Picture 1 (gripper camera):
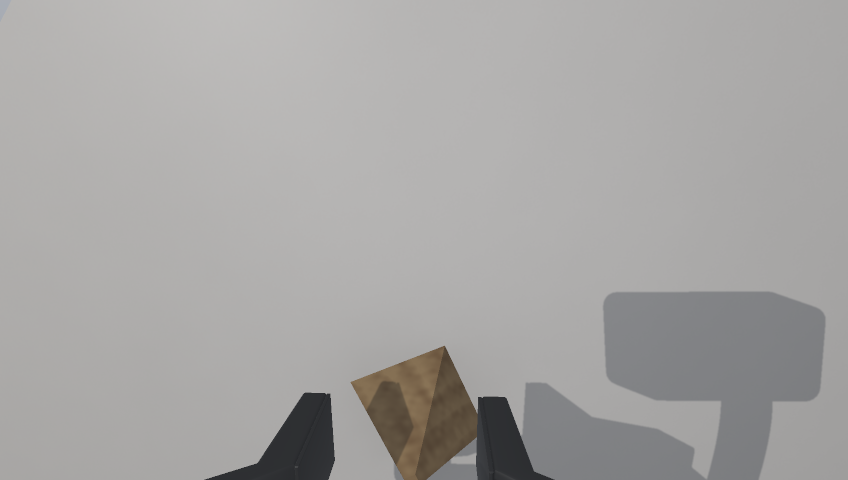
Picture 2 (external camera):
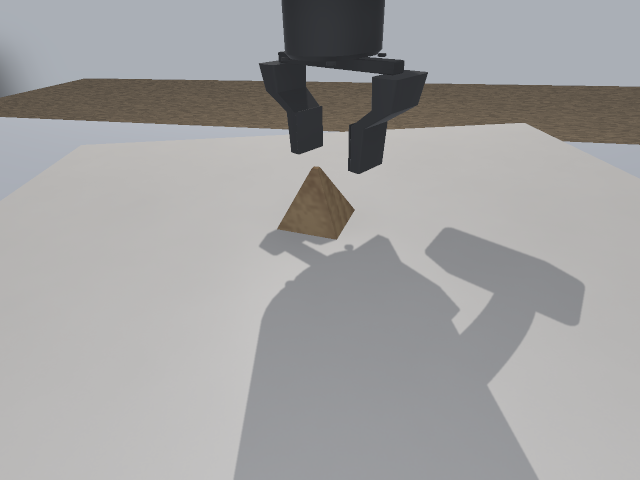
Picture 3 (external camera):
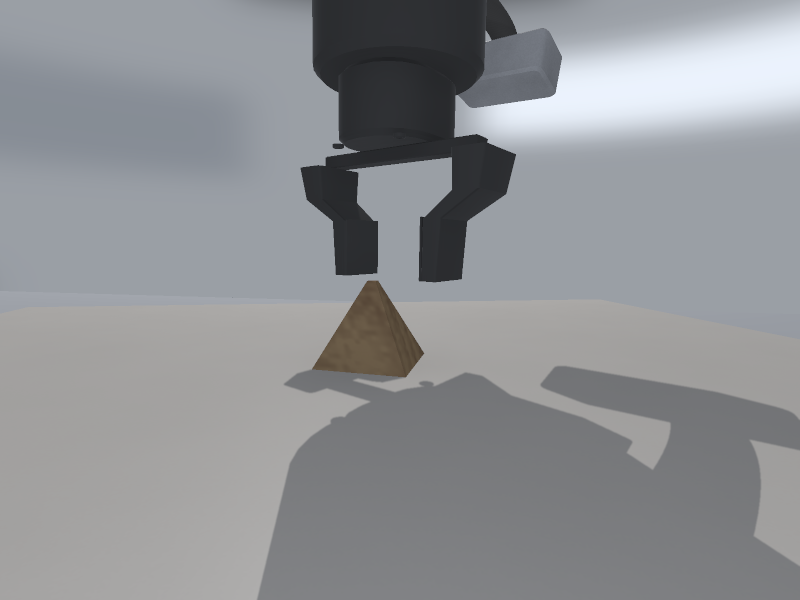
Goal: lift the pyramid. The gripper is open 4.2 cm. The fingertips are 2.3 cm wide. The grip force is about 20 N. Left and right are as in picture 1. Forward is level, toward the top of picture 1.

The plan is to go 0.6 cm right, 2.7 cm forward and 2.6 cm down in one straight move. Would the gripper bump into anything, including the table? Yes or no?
No
